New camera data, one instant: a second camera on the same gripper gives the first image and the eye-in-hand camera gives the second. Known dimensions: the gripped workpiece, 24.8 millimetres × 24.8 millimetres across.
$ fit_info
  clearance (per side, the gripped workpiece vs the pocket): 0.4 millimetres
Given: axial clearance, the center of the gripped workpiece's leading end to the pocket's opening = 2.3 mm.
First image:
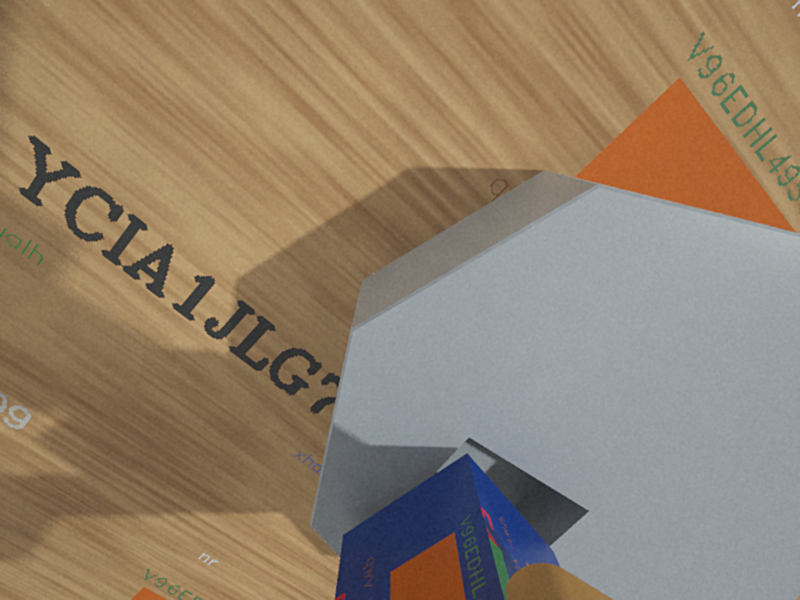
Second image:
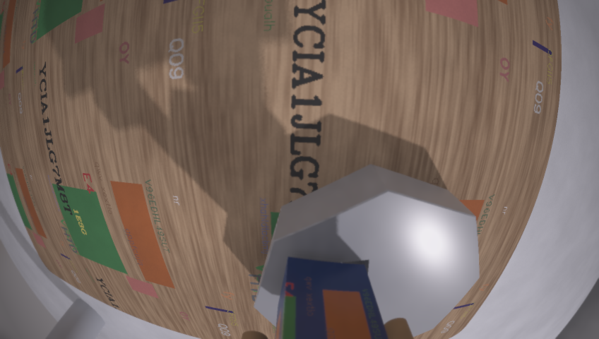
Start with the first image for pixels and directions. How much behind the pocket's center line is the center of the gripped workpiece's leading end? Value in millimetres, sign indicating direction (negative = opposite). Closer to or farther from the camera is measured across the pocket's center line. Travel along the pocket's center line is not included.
0
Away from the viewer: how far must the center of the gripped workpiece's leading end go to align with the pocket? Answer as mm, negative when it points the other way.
0
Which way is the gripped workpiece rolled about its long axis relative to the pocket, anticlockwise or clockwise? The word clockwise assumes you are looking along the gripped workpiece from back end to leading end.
clockwise
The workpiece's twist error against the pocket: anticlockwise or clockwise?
The twist error is clockwise.
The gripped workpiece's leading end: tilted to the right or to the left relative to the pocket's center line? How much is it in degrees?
left, 1°
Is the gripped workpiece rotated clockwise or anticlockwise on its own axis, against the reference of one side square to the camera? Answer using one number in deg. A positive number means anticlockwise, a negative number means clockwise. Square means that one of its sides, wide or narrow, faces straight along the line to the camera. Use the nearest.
30
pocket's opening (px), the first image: (480, 524)
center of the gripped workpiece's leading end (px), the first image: (449, 543)
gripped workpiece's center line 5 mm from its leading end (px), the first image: (453, 569)
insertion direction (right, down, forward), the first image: [0.00, -0.35, 0.94]
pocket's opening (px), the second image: (331, 288)
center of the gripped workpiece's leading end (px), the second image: (318, 287)
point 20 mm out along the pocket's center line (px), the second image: (334, 335)
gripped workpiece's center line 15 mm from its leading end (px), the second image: (321, 323)
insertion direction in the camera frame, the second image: [0.05, -0.35, 0.94]
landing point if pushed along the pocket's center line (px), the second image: (318, 283)
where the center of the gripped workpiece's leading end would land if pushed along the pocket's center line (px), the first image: (448, 531)
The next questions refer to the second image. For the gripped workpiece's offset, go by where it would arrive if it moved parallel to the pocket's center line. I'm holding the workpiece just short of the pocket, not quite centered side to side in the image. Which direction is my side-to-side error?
Leftward.
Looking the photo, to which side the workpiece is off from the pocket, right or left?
Left
